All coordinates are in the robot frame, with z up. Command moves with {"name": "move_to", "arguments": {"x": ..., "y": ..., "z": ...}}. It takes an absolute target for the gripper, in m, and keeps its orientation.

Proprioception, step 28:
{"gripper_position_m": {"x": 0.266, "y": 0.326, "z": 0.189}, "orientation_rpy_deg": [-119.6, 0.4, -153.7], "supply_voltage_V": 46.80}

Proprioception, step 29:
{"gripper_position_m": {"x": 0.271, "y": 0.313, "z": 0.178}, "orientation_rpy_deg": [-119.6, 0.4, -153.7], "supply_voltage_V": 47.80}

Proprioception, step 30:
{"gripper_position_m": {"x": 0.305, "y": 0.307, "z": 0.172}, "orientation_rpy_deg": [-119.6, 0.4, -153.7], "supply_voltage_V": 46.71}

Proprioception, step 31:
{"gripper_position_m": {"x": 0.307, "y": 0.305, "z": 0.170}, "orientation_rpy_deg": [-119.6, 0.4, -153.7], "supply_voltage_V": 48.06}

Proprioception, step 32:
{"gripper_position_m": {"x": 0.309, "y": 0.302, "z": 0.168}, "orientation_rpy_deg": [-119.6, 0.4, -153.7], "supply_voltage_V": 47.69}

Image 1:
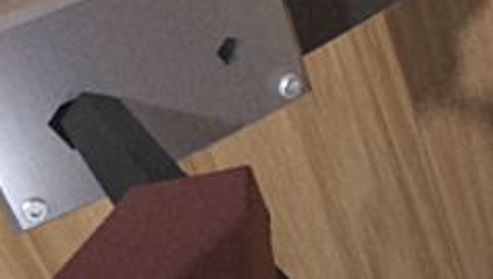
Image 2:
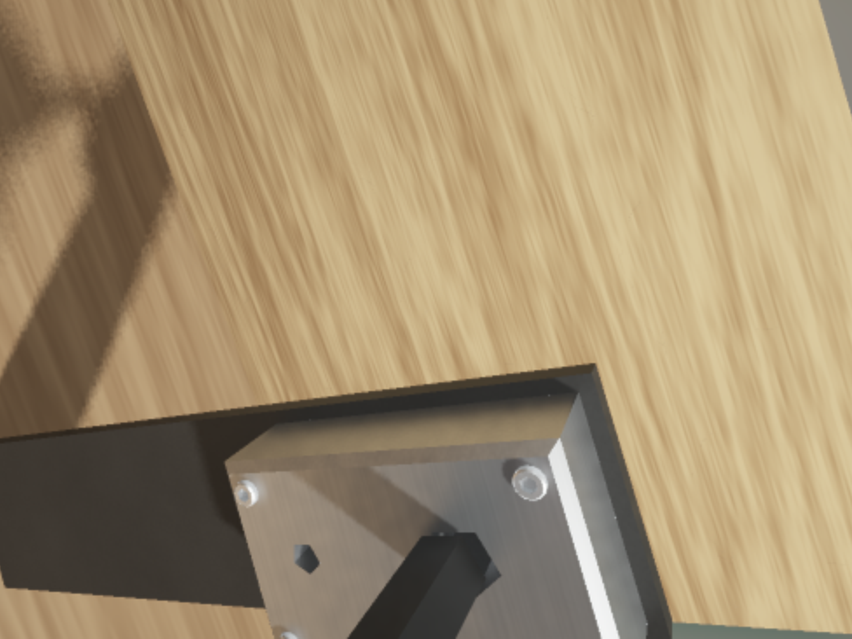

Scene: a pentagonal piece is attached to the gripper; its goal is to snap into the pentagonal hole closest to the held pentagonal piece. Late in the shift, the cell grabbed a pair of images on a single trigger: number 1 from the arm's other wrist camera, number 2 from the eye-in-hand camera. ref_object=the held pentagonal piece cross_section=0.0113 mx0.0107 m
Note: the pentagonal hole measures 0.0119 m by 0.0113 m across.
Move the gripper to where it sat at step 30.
{"name": "move_to", "arguments": {"x": 0.305, "y": 0.307, "z": 0.172}}
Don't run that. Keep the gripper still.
{"name": "move_to", "arguments": {"x": 0.309, "y": 0.302, "z": 0.168}}
